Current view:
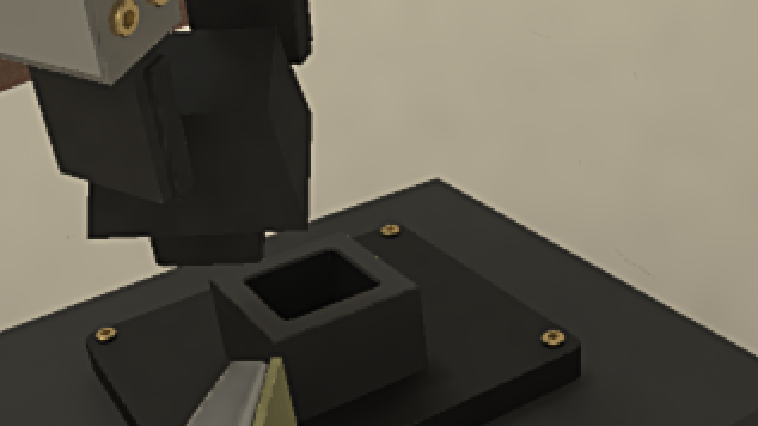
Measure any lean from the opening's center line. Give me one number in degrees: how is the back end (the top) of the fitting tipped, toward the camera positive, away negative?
+21.4°
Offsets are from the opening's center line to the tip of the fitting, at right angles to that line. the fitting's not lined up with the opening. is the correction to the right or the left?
to the right
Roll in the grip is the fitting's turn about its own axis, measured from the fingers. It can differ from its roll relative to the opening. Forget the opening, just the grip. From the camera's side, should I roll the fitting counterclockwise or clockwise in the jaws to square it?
clockwise
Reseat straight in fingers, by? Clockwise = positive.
+27.1°
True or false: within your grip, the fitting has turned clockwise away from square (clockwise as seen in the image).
False
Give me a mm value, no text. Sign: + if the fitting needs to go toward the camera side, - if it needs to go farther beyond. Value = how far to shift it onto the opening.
-7
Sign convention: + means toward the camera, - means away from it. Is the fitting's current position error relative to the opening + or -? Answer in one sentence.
The error is +.
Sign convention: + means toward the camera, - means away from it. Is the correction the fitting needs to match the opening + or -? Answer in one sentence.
The correction is -.
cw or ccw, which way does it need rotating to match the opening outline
ccw
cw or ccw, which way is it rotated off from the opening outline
cw
